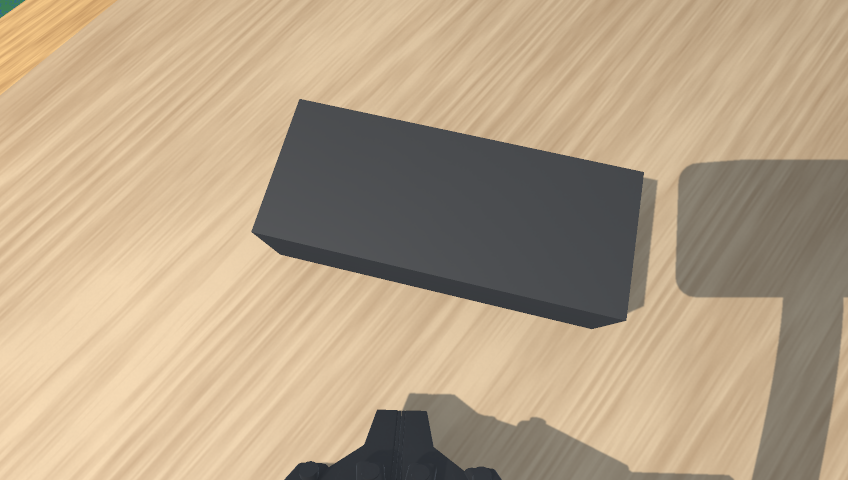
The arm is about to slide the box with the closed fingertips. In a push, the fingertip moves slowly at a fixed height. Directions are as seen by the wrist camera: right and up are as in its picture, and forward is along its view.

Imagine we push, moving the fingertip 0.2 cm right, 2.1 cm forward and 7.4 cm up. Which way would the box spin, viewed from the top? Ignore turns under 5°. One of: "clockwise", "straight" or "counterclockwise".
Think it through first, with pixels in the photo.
The push goes from [401, 429] to [411, 191].
In the photo, it goes mostly up.
The center of mass is at [448, 216].
The push's line passes left of the center of mass.
Pushing up, left of the center of mass, turns it clockwise.
Answer: clockwise
